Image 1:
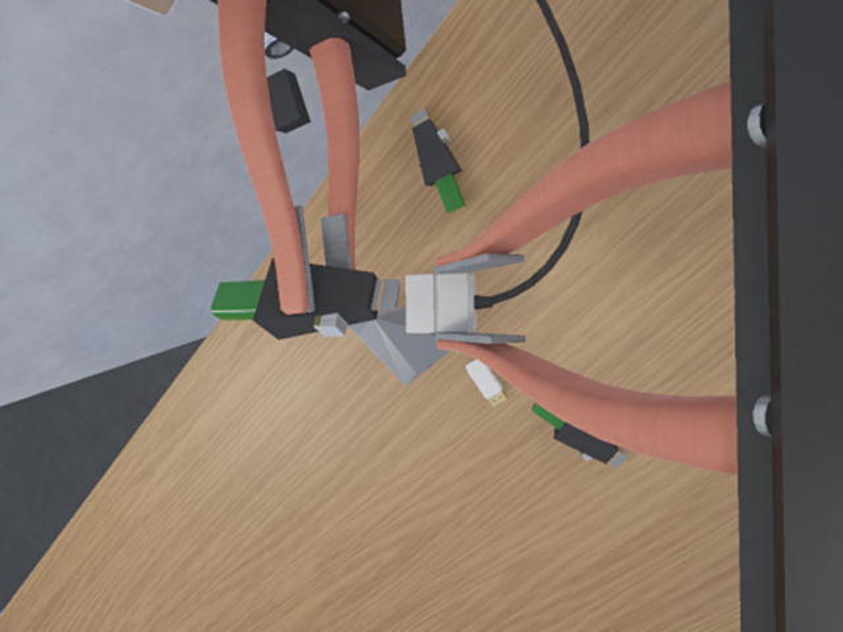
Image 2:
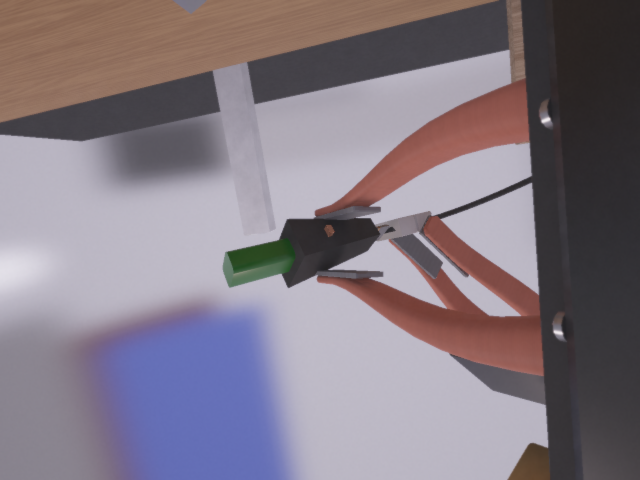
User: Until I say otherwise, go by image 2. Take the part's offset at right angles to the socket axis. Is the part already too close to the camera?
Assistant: Yes
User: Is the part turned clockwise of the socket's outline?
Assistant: No.
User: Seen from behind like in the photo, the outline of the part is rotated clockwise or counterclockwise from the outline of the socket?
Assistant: counterclockwise
